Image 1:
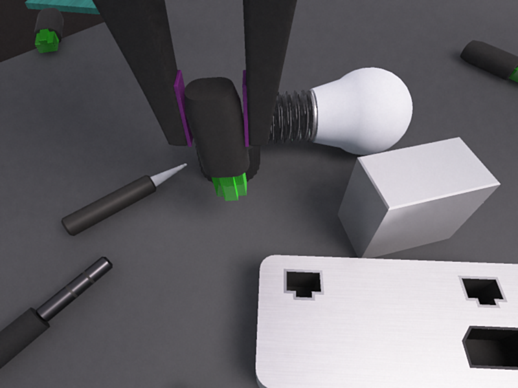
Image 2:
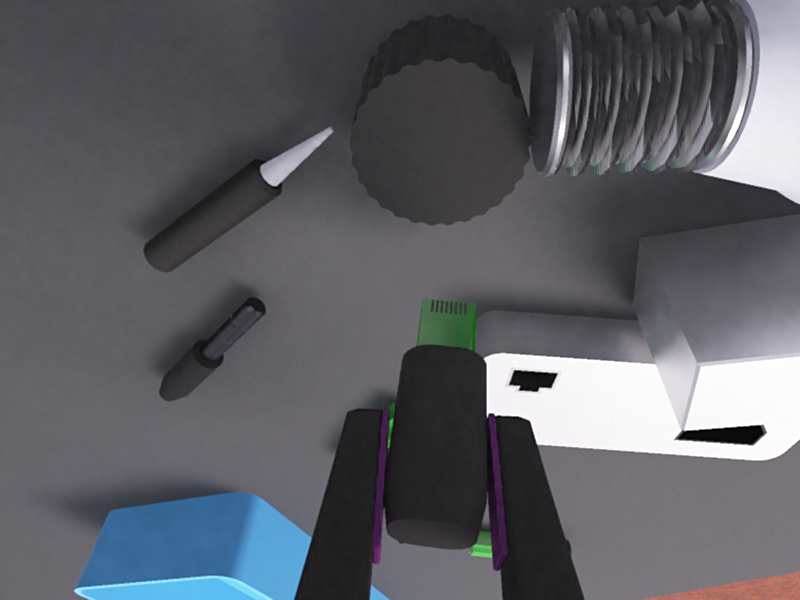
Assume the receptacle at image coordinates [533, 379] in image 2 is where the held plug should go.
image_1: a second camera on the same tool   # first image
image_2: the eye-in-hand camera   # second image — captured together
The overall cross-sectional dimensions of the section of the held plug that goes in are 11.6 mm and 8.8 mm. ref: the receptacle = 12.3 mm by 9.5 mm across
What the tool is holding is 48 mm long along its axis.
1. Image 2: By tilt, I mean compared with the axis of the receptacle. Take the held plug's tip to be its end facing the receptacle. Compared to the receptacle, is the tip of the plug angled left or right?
Right.

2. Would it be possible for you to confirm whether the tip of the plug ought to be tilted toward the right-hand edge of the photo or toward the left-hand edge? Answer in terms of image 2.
It ought to be tilted toward the left-hand edge.

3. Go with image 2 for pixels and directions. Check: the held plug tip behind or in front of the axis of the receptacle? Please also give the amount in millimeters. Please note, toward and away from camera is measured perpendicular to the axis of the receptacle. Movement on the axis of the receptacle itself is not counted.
In front, 39.9 mm

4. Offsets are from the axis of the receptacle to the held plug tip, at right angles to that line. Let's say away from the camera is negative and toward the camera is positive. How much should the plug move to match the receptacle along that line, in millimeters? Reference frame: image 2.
-39.9 mm

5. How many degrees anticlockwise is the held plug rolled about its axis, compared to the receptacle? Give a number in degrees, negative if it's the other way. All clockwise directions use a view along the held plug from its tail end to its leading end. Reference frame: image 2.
2
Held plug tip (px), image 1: (232, 189)
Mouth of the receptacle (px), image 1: (303, 281)
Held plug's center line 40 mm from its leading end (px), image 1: (214, 111)
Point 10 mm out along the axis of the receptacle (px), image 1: (306, 270)
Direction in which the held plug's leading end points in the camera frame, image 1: [0.07, 0.59, 0.81]
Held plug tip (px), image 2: (448, 310)
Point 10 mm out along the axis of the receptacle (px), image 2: (538, 409)
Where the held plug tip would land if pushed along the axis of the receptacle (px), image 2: (447, 283)
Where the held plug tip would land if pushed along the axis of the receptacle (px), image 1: (233, 202)

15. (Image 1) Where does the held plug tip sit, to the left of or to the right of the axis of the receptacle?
Left

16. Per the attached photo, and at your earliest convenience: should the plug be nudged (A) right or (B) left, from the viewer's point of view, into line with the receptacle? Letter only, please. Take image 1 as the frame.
A
